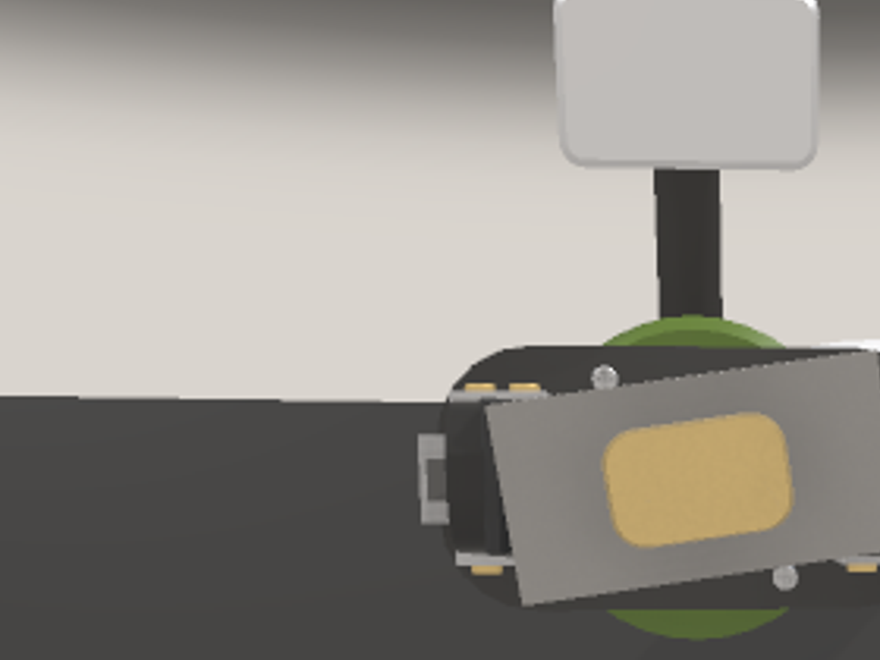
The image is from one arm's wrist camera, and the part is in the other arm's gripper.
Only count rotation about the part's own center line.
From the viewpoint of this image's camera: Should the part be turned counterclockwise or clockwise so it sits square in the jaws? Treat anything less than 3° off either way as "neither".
Clockwise
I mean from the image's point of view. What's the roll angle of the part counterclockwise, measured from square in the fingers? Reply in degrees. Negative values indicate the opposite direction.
8
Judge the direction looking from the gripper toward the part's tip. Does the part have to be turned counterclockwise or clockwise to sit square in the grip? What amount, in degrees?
Counterclockwise, 8°
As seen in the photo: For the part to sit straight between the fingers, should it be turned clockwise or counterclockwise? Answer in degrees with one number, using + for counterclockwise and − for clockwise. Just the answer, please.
-8
